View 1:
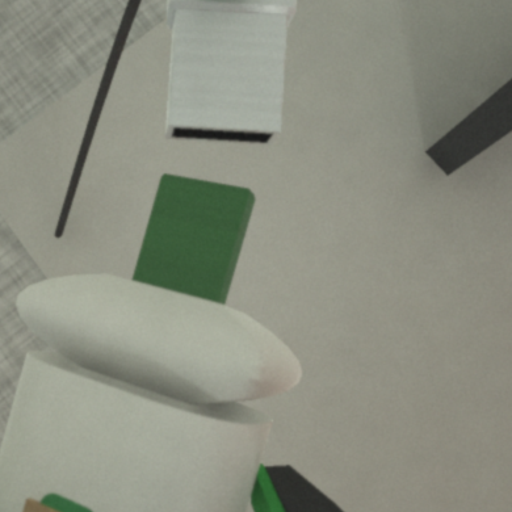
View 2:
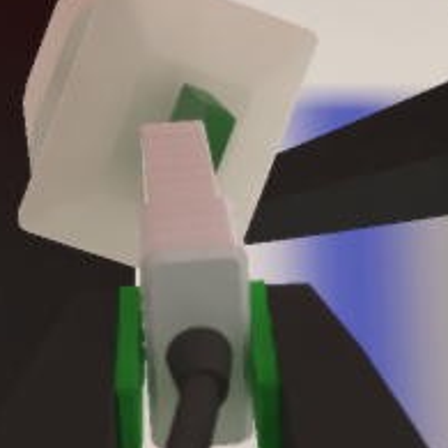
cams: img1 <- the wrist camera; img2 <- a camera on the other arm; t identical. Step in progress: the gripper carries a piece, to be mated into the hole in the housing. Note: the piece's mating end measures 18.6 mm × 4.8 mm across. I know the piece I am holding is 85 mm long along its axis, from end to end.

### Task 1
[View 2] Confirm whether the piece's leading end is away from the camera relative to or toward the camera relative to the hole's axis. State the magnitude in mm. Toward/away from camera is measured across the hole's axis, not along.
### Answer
2.9 mm away

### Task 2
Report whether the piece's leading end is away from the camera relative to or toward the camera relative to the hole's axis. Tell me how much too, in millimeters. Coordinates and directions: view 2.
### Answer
2.9 mm away

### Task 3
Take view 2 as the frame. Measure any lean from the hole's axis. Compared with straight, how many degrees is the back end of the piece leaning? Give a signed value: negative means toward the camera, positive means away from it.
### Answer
+11°

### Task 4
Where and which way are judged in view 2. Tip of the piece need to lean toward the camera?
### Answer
No

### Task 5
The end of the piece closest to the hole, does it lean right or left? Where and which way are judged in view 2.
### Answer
It leans right.

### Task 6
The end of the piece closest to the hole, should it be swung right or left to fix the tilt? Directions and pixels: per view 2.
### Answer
It should be swung left.

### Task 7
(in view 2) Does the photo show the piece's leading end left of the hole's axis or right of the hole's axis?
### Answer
Right

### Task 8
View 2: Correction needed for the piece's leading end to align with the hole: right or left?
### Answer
Left

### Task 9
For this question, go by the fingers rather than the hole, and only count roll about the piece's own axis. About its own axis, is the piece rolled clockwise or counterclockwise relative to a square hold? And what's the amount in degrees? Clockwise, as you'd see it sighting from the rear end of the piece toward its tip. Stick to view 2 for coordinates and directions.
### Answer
27° counterclockwise

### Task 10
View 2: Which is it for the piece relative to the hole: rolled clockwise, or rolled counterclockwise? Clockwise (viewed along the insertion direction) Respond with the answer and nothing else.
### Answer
Counterclockwise
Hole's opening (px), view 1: (221, 135)
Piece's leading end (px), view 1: (208, 183)
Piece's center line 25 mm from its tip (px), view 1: (173, 305)
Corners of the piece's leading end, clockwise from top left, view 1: (164, 173), (248, 188), (254, 194), (172, 179)
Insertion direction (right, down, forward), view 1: [0.07, -1.00, 0.05]
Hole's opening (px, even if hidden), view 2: (175, 197)
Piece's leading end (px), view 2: (200, 174)
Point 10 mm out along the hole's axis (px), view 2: (171, 164)
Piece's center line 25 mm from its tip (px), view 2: (174, 136)
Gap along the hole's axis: 11.3 mm
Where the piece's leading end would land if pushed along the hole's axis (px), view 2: (207, 210)
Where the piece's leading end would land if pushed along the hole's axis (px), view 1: (212, 127)

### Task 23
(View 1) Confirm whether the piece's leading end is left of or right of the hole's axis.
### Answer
Left

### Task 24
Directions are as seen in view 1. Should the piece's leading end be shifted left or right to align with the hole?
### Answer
Right
